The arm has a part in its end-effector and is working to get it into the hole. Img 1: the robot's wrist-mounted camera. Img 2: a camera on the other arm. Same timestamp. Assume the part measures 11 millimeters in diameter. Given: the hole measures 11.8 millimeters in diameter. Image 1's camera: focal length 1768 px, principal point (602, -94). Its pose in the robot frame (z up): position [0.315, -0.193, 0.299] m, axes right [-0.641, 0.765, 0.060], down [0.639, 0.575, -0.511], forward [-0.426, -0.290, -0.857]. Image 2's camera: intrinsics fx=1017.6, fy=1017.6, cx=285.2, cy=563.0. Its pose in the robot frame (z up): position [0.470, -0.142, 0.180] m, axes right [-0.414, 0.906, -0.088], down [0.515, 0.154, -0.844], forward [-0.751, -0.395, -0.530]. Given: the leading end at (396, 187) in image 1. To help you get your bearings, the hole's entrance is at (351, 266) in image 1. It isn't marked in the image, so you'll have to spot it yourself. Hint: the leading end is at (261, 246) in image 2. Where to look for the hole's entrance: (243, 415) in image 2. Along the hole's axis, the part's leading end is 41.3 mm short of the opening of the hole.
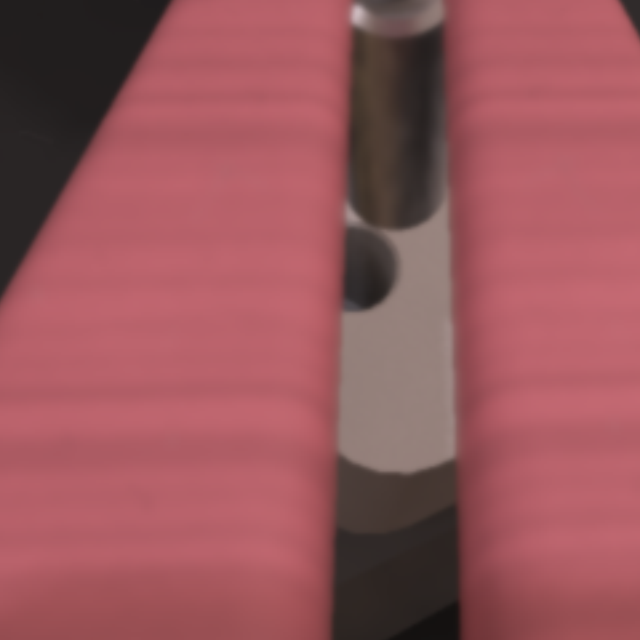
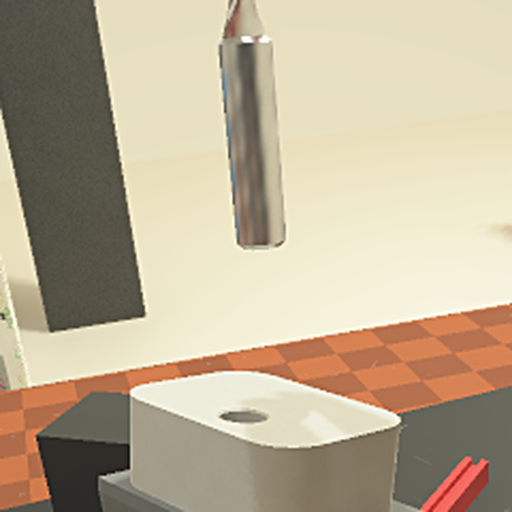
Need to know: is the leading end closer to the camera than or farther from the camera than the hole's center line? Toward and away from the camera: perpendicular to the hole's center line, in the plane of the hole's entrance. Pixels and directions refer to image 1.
closer

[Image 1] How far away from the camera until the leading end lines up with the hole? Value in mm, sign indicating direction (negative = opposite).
9.3

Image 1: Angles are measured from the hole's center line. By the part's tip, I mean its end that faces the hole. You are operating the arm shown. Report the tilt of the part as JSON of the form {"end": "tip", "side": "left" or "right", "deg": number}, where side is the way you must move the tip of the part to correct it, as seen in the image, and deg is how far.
{"end": "tip", "side": "left", "deg": 8}

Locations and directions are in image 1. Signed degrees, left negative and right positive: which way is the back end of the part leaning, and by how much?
-8°

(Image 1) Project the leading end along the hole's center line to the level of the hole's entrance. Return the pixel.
(348, 338)

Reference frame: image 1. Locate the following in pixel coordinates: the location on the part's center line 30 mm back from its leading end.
(396, 42)

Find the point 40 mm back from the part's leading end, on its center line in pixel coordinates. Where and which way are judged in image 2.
(245, 43)

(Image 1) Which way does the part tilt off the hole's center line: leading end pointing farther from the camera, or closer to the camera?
farther

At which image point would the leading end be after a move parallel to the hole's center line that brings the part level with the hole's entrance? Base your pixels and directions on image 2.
(253, 426)

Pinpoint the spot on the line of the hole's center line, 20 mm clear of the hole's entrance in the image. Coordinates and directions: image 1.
(371, 196)

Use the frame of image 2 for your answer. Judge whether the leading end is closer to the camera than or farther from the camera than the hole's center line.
closer
